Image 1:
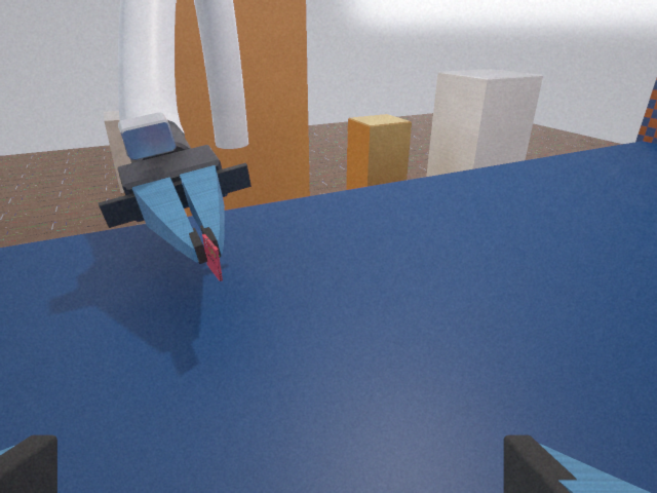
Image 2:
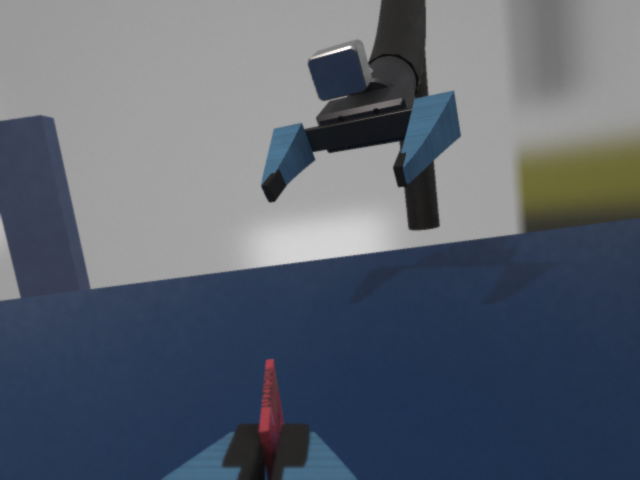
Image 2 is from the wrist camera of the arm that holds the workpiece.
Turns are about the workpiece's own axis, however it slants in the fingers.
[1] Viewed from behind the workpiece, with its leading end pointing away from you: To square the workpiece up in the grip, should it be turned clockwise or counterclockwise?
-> Clockwise
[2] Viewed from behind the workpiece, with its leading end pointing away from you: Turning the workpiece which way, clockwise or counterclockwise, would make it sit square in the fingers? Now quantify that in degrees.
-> Clockwise, 7 degrees
